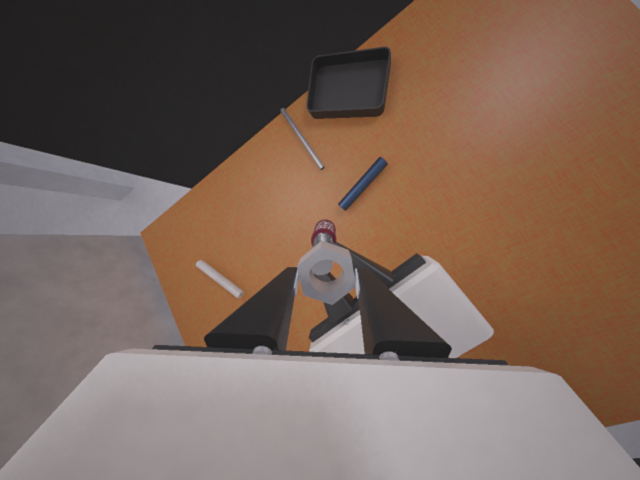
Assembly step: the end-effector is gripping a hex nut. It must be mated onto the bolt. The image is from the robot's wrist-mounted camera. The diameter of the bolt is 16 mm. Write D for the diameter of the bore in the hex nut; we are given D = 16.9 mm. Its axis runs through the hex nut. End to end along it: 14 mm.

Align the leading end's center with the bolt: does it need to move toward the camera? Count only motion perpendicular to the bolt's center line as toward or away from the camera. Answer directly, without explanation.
No
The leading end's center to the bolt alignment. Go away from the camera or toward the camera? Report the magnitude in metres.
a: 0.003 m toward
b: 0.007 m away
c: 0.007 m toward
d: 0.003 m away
b
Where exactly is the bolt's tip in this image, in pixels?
[320, 264]
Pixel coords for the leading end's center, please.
[326, 267]
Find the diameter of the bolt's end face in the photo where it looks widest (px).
23 px
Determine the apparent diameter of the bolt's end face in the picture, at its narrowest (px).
21 px
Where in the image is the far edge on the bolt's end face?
[319, 275]
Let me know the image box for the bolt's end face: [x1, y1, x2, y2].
[309, 253, 331, 275]
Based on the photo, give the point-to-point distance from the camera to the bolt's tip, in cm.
13.8 cm
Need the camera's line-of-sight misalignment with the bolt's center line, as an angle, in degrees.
22 degrees
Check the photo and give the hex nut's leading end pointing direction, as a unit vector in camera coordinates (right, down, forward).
[0.03, -0.21, 0.98]
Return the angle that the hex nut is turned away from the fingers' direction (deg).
19 degrees
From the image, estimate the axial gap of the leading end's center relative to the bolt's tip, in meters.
0.021 m
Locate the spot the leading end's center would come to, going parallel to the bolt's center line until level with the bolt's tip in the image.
[327, 254]
